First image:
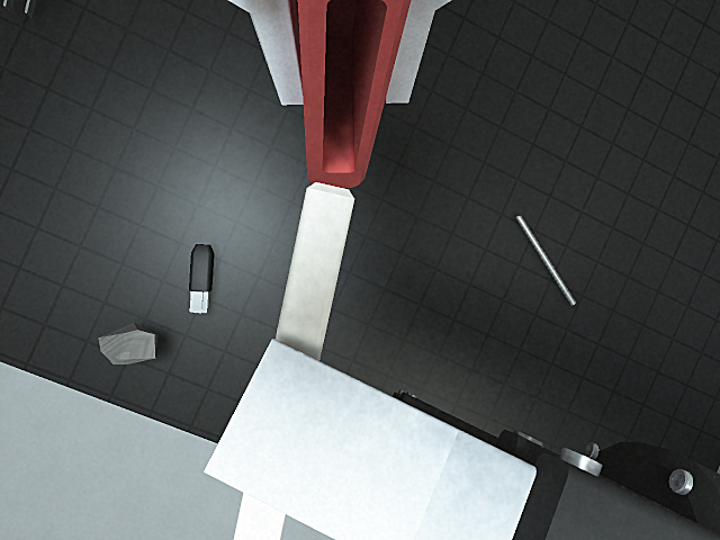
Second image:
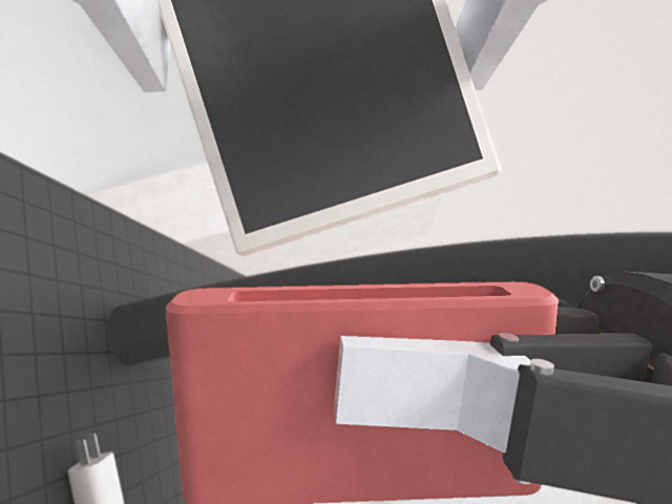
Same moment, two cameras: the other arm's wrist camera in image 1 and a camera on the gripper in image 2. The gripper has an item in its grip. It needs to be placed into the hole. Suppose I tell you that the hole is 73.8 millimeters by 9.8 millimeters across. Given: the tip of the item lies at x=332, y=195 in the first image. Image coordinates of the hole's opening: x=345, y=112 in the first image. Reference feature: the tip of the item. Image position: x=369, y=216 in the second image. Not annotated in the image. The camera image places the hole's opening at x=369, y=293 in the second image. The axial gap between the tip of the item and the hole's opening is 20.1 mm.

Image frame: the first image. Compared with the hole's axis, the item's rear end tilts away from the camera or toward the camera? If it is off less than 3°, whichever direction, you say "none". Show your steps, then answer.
If it were straight, the item would be seen about 71° from end-on
It's seen about 88° from end-on
Its rear end leans 88 - 71 = 17° away from the camera, so its tip points toward the camera
=> Away
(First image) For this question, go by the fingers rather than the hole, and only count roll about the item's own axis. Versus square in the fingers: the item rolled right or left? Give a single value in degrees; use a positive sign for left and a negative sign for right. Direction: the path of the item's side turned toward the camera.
-2
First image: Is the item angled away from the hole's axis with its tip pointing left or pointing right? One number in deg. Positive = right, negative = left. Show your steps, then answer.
Tip at x=332, y=195
50 mm back along its center line: x=287, y=406
If it were straight, that would be at x=334, y=428
The difference has a component of 51.1 px left
At about 4.57 px/mm, that's 51.1 / 4.57 = 11.2 mm
Its rear end leans asin(11.2 / 50) = 13° that way, so its tip points right
=> 13
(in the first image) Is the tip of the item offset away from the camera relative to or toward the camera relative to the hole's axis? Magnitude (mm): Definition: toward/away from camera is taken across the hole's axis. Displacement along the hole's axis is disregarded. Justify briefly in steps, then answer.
The first image: tip at x=332, y=195, hole at x=345, y=112
The second image: tip at x=369, y=216, hole at x=369, y=293
Let g be the gap along the axis, d the offset away from the first image's camera, and s the offset to the right in the first image
s ≈ -3.1 mm
In the first image it looks 17.6 mm out along the axis: 0.88 g + 0.47 d + 0.01 s = 17.6
In the second image it looks -0.2 mm across the axis (right is positive): -0.99 d + 0.16 s = -0.2
Solving: g = 20.2 mm, d = -0.3 mm
=> 0.3 mm toward
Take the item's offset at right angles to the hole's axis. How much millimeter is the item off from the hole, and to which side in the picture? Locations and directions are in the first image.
3.1 mm to the left
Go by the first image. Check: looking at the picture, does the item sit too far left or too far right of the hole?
Too far left
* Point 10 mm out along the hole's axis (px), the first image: x=345, y=153
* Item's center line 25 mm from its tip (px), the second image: x=340, y=126
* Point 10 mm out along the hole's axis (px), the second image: x=369, y=256
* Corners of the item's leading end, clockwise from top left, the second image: x=242, y=256, x=497, y=175, x=490, y=178, x=246, y=256
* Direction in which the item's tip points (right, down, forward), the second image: [0.30, 0.95, -0.01]
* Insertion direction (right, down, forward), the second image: [0.01, 0.98, 0.20]
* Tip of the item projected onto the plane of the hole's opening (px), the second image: x=369, y=289
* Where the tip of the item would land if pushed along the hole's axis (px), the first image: x=331, y=112
